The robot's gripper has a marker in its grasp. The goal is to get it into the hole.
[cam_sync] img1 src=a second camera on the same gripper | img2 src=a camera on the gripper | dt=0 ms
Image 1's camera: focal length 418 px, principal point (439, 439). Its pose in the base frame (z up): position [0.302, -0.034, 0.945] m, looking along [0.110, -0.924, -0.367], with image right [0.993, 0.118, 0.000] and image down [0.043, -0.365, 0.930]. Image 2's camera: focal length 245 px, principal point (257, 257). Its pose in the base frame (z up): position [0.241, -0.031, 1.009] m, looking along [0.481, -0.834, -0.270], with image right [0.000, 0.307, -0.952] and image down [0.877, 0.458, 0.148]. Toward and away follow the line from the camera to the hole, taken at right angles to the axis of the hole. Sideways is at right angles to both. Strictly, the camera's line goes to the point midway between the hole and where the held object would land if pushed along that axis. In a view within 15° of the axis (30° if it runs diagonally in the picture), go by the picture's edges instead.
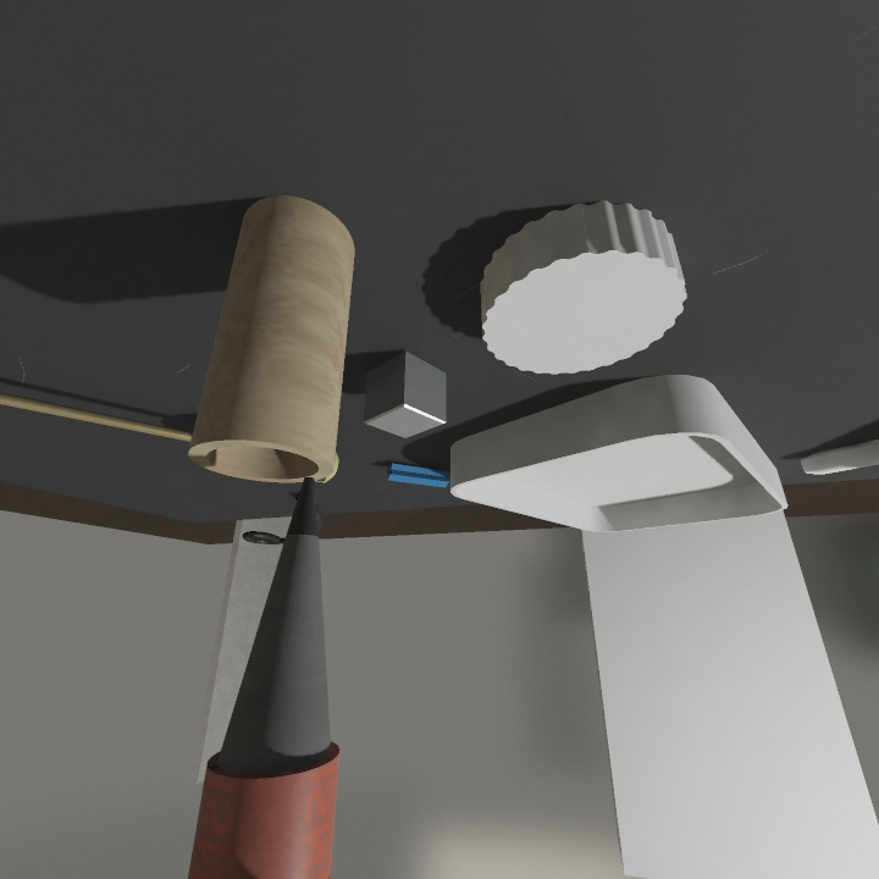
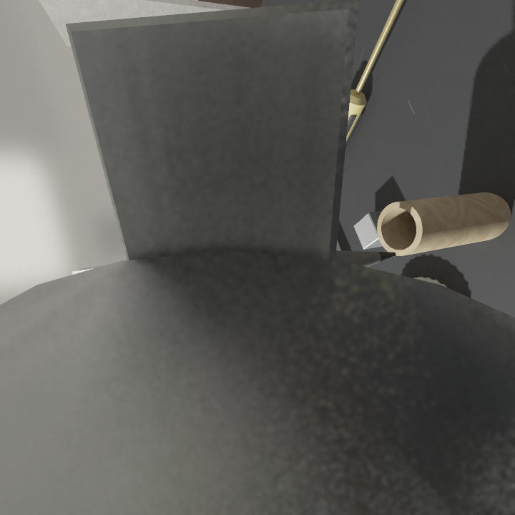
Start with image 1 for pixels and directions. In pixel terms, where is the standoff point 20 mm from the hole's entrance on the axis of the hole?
(245, 587)
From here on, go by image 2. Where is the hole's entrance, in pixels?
(397, 229)
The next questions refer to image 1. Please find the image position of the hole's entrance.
(264, 464)
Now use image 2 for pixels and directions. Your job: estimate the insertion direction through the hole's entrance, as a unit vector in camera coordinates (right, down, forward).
[0.95, -0.15, 0.27]
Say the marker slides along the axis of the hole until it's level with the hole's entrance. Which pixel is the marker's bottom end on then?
(401, 252)
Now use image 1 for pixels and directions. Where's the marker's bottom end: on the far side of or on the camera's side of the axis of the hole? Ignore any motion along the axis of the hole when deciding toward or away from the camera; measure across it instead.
camera's side
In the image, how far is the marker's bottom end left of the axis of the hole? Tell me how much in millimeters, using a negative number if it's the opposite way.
-7.2
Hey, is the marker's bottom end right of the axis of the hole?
yes
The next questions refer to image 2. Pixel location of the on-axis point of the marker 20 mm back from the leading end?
(354, 261)
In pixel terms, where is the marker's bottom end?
(394, 254)
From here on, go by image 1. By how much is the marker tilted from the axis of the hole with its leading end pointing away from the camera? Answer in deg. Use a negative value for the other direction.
0
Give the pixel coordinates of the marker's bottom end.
(309, 478)
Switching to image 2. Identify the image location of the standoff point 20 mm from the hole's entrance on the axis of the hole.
(358, 235)
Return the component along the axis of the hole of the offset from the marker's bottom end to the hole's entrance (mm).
3.7 mm
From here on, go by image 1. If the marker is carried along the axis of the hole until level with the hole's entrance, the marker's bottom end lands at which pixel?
(312, 456)
